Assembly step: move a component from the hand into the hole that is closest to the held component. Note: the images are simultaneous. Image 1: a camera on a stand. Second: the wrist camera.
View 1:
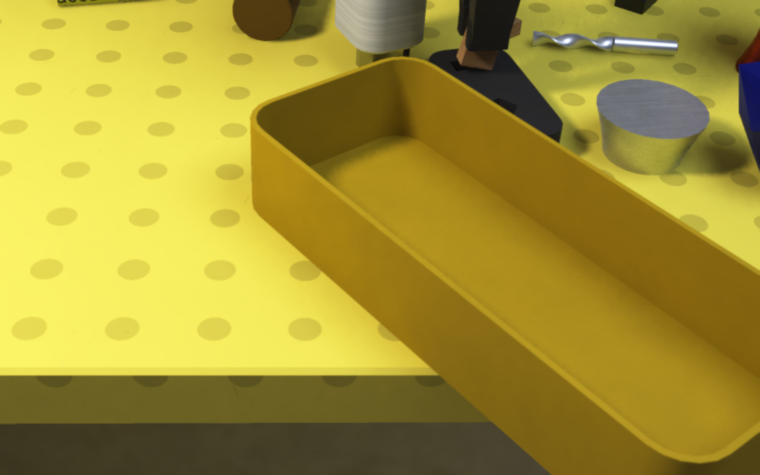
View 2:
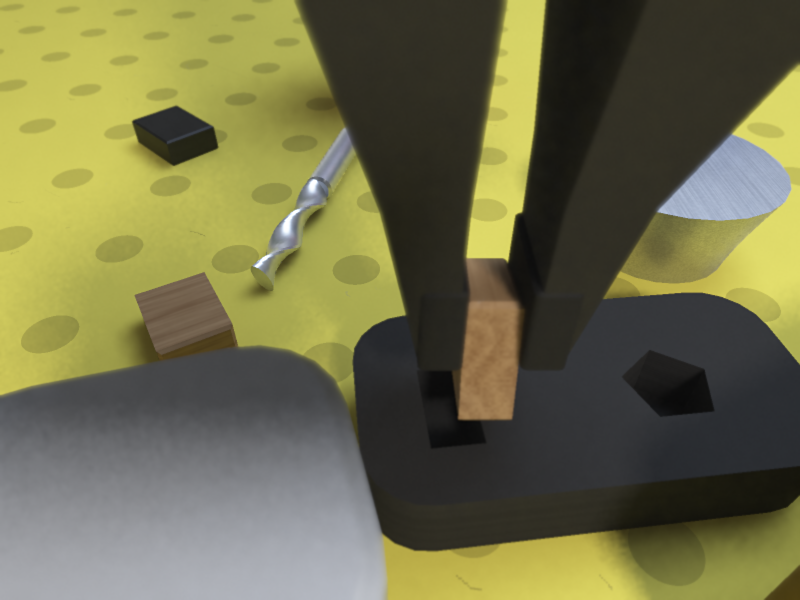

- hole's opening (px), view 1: (469, 64)
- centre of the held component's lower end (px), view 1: (473, 64)
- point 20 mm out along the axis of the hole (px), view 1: (473, 29)
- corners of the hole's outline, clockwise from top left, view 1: (449, 61), (481, 58), (488, 67), (456, 71)
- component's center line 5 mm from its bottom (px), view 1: (476, 55)
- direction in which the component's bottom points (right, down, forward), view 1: [-0.27, 0.78, 0.57]
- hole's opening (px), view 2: (449, 404)
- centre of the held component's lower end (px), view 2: (478, 391)
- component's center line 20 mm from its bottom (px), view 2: (486, 293)
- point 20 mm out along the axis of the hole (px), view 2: (456, 326)
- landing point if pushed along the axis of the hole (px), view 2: (477, 401)
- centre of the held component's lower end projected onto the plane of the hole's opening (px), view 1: (472, 69)
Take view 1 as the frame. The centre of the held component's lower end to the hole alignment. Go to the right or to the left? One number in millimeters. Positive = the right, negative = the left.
-2.2
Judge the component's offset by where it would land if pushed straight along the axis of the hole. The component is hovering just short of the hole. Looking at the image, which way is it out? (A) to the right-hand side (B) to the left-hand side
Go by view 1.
A
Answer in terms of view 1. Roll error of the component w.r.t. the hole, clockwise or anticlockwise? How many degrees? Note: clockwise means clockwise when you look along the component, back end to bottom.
clockwise, 7°
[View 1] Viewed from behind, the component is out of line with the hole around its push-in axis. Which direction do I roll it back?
Counterclockwise
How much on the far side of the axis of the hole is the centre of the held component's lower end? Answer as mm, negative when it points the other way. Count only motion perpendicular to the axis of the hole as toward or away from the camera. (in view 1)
-4.7
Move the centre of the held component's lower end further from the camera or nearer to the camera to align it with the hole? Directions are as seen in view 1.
further
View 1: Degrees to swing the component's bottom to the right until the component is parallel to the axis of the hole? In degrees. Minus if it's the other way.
12
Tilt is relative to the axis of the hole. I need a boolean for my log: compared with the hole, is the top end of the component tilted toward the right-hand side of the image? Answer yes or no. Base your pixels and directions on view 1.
yes
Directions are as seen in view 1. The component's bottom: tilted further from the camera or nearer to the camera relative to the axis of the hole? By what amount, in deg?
nearer, 4°
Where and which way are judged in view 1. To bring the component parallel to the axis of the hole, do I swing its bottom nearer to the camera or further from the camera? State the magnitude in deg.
further, 4°
